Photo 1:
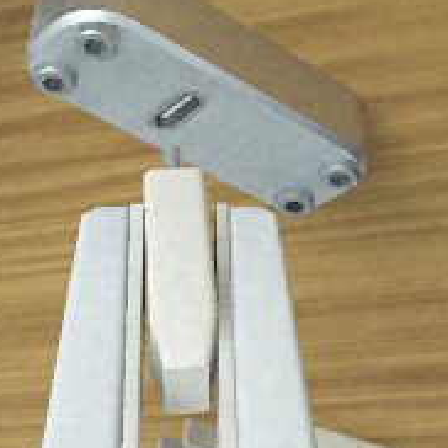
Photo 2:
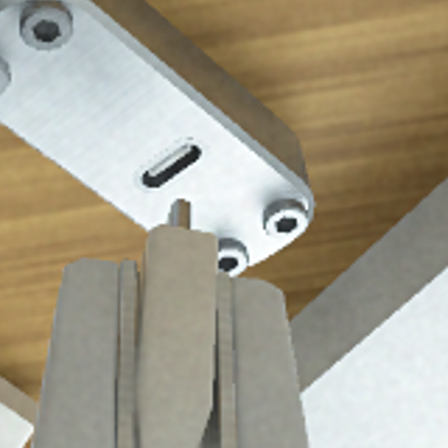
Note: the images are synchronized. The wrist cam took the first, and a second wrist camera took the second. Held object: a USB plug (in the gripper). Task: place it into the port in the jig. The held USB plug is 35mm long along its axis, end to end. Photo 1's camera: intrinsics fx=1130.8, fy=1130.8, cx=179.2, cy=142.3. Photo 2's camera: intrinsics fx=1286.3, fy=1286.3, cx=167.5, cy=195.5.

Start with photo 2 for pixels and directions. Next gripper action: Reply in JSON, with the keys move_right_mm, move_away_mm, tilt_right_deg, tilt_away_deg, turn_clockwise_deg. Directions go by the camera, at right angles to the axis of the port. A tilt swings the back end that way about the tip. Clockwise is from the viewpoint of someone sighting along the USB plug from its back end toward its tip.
{"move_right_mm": 0.1, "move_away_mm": 0.0, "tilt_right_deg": 9, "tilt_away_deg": -4, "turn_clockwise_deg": 38}
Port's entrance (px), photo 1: (176, 111)
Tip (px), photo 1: (172, 165)
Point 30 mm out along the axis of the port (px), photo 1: (159, 298)
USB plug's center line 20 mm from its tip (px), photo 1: (179, 284)
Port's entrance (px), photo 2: (171, 166)
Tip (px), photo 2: (177, 219)
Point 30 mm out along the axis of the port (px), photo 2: (195, 352)
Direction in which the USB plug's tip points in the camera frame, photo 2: [0.06, -0.75, 0.66]
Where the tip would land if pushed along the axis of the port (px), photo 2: (170, 166)
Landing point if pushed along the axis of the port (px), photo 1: (176, 111)
